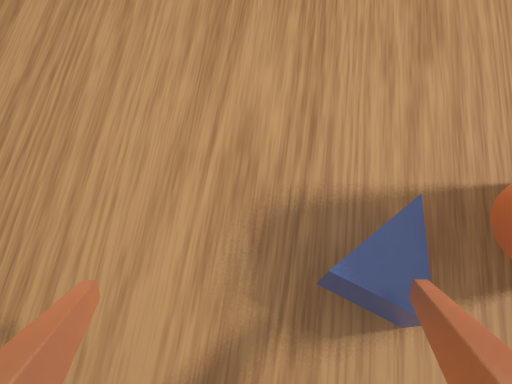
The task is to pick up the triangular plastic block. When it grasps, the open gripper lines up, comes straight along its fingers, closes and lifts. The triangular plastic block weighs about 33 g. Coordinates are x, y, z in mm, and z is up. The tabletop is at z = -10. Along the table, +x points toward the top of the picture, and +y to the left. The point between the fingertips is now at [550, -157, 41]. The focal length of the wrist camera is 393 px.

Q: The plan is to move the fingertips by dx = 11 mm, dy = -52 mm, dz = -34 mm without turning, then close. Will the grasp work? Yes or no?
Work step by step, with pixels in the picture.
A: Open fingertips: [249, 273] and [496, 273]
Their height above the table: 17 mm
Way in: clear.
The fingers overlap it by 28 mm from their tips.
Width at the pads: 39 mm
Once gripped, the pads press on it head-on.
Weight: about 33 g
Center of mass: [381, 268]
The pads can hold that.
Answer: Yes
